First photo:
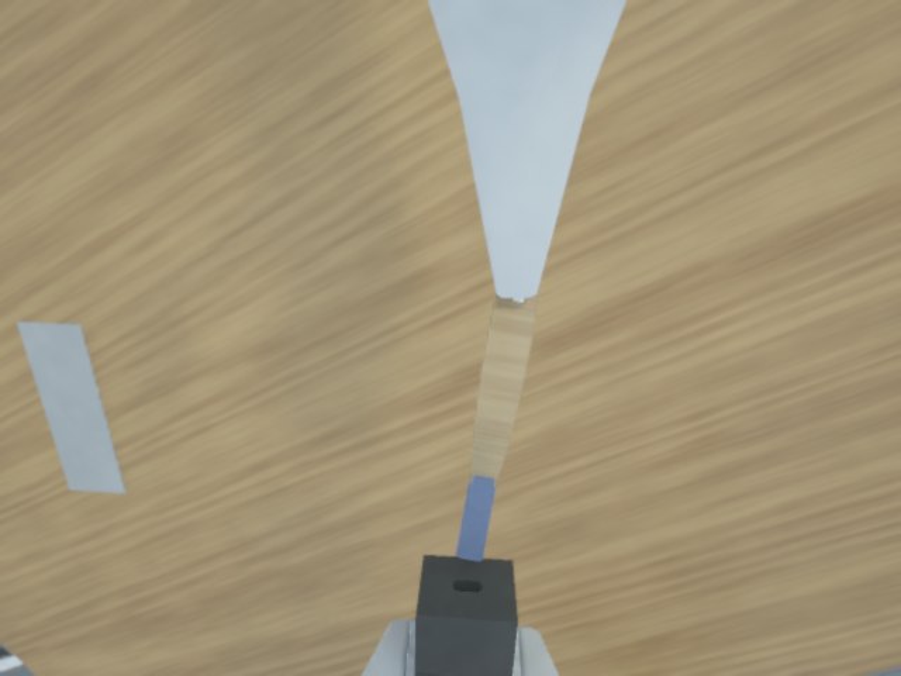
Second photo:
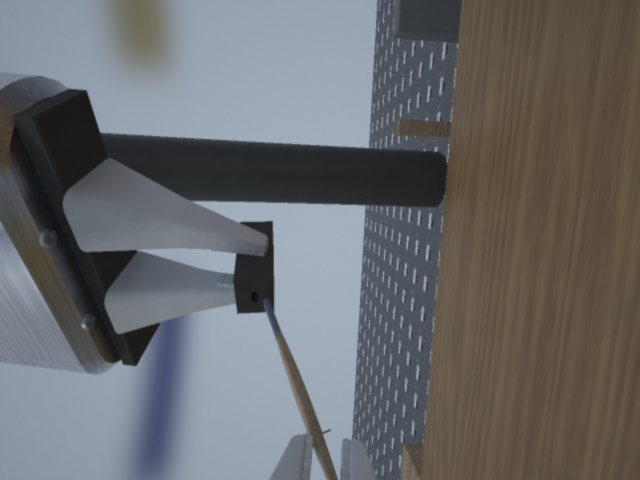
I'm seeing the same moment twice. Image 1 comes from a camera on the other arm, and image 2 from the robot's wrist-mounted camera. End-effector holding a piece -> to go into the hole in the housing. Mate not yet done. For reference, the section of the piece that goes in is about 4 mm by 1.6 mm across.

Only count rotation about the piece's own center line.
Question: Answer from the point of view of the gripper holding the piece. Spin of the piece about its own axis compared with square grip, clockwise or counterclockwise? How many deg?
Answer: clockwise, 3°
